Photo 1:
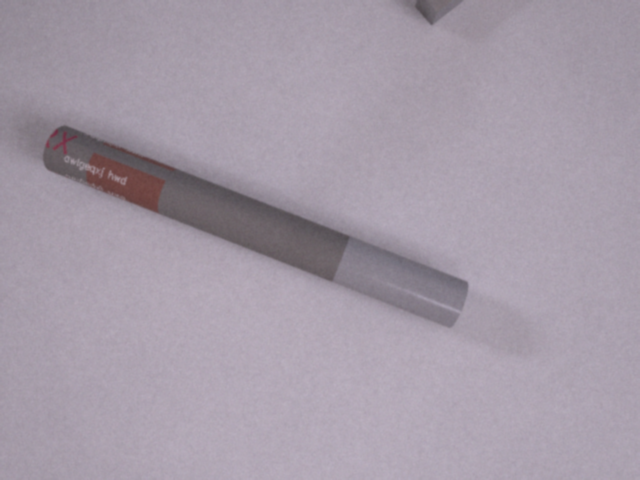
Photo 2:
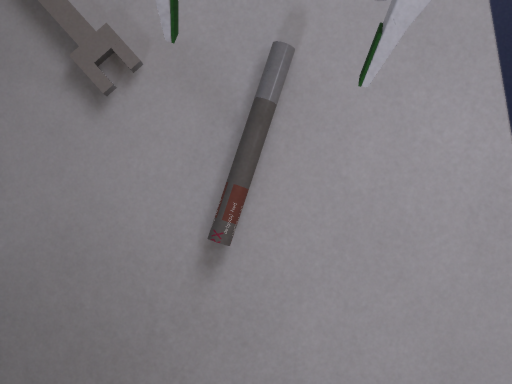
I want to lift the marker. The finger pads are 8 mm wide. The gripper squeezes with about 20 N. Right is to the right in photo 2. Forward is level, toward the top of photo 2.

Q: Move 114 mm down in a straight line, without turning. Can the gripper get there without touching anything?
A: No.
